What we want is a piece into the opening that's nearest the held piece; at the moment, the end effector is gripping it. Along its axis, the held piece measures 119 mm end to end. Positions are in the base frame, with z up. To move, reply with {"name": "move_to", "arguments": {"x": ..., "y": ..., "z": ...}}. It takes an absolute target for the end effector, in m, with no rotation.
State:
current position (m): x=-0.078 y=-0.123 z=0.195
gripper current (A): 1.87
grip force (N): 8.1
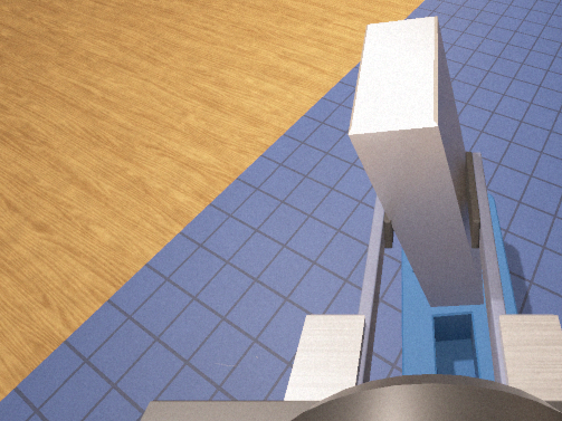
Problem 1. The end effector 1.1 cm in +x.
{"name": "move_to", "arguments": {"x": -0.067, "y": -0.123, "z": 0.195}}
